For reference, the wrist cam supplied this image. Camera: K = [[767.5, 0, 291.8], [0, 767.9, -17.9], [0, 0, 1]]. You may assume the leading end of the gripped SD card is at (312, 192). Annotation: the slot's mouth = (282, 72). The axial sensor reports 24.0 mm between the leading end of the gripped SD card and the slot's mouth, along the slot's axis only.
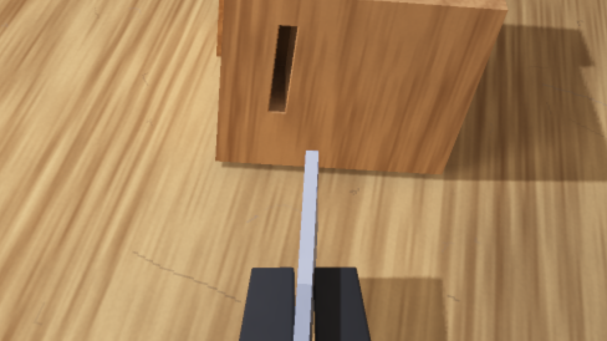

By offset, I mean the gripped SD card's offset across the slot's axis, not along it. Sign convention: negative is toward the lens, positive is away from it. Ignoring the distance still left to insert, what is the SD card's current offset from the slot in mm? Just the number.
4.4
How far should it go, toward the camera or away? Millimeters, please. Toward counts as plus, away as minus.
+4.4 mm
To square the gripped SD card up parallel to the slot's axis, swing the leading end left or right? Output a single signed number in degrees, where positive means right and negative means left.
-4
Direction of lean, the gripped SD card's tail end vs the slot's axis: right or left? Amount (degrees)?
Left, 4 deg
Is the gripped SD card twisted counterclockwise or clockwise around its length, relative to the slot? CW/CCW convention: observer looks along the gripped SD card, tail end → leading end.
Counterclockwise
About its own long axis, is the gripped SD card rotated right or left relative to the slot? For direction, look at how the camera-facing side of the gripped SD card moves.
Left
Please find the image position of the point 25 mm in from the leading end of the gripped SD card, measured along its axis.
(304, 333)
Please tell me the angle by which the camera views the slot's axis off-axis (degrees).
49 deg
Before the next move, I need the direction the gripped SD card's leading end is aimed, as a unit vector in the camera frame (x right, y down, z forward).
[0.07, -0.65, 0.76]
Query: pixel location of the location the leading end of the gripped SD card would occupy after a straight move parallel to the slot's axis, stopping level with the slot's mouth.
(310, 86)
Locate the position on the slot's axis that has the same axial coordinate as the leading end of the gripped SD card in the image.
(280, 177)
